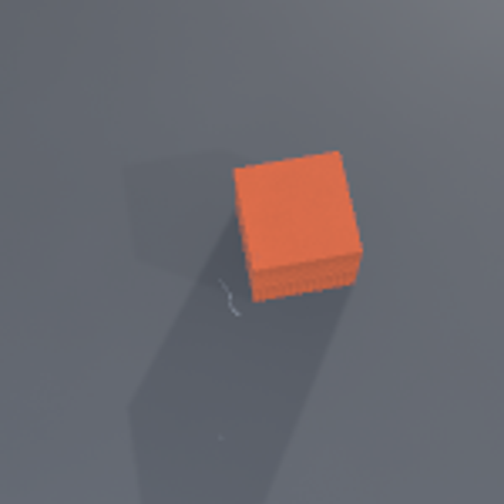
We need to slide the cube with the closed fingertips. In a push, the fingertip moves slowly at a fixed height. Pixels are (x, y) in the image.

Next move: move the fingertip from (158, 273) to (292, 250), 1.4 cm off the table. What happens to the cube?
It slides, and turns counterclockwise by about 25° (seen from above).
